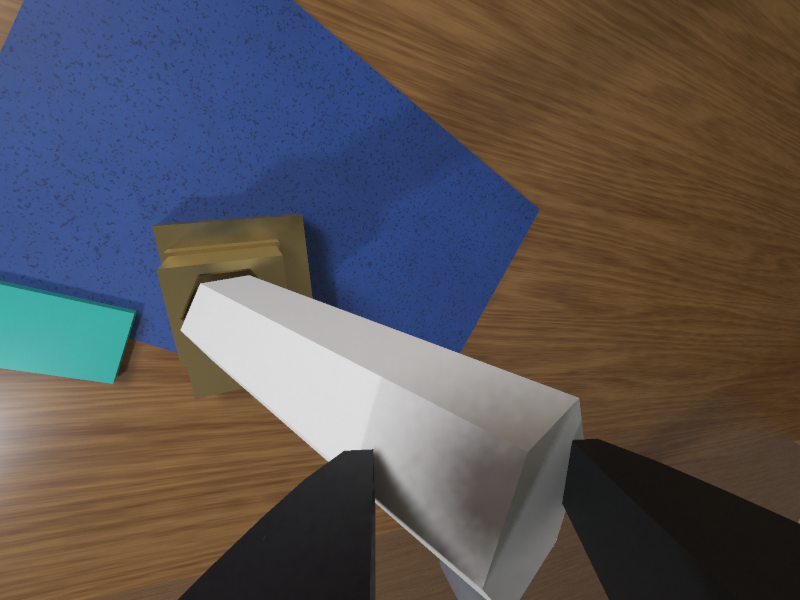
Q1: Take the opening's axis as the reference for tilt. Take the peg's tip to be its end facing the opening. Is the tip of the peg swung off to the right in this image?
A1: No.
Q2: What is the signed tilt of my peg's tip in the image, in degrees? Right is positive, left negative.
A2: -22°
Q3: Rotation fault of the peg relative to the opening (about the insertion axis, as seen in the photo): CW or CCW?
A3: CW
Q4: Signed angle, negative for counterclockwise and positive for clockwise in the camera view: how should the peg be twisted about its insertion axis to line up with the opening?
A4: -2°
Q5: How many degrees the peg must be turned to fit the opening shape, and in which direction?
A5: 2° counterclockwise
